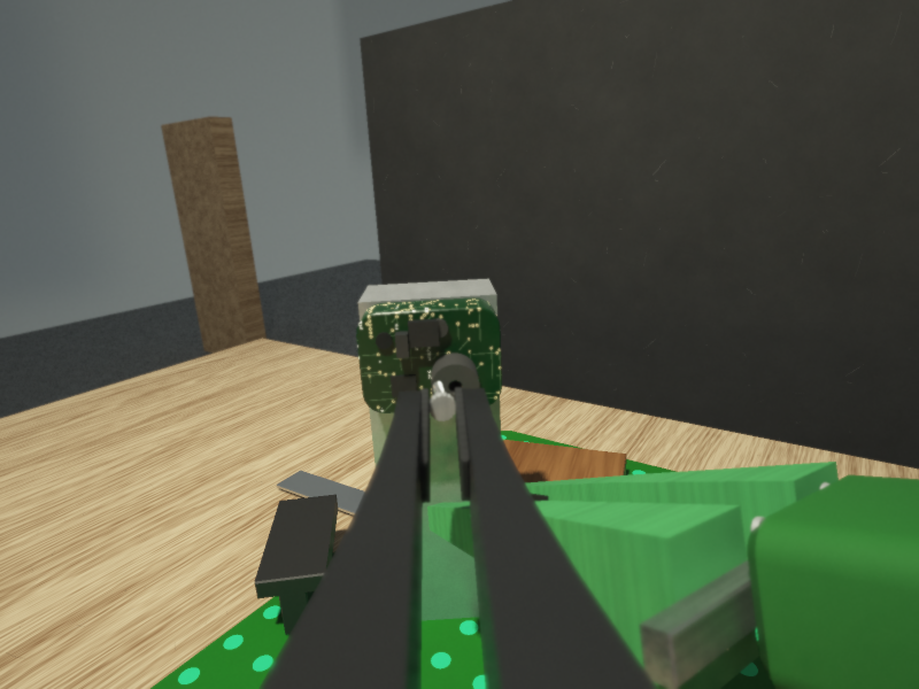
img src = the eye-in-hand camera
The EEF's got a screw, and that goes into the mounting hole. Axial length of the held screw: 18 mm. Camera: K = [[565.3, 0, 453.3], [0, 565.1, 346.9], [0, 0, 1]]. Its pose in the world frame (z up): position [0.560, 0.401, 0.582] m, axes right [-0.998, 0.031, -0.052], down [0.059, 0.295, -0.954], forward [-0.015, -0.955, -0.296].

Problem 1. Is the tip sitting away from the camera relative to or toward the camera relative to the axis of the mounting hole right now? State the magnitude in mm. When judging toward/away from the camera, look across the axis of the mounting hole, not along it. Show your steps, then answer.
Tip at (438, 386), mounting hole at (455, 387)
Gap along the axis ≈ 18.6 mm
Pushed straight in, it lands at (437, 365)
Its miss has a component of 22.9 px toward the camera
Scale that way ≈ 2.88 px/mm
Offset = 22.9 / 2.88 = 8.0 mm
Final answer: Toward, 8.0 mm
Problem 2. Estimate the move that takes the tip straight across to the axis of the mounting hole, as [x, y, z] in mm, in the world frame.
[-5.3, 0.0, -8.0]
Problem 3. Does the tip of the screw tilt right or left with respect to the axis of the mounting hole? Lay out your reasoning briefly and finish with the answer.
Tip at (438, 386)
10 mm back along its center line: (440, 397)
If it were straight, that would be at (438, 399)
The difference has a component of 2.3 px right
At about 3.63 px/mm, that's 2.3 / 3.63 = 0.6 mm
Its rear end leans asin(0.6 / 10) = 3° that way, so its tip points left
Final answer: Left
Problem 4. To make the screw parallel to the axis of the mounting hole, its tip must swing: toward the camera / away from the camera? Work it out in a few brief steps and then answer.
Tip at (438, 386)
10 mm back along its center line: (440, 397)
If it were straight, that would be at (438, 399)
The difference has a component of 1.4 px toward the camera
At about 3.37 px/mm, that's 1.4 / 3.37 = 0.4 mm
Its rear end leans asin(0.4 / 10) = 2° that way, so its tip points away from the camera
Final answer: Toward
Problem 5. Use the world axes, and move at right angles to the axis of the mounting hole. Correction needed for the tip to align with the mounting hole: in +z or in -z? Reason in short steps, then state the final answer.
Move right ≈ 5.4 mm, along [-1.00, 0.00, 0.00]
Move away from the camera ≈ 8.0 mm, along [0.00, 0.00, -1.00]
z: 5.4 × 0.0 + 8.0 × -1.0 = -8.0 mm
Final answer: -z
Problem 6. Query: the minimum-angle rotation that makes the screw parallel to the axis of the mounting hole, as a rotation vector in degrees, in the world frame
[-2, 0, -4]
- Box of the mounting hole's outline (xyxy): [448, 381, 462, 393]
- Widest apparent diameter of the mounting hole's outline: 14 px
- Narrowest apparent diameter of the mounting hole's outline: 13 px
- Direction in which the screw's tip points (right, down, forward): [-0.09, -0.25, 0.96]
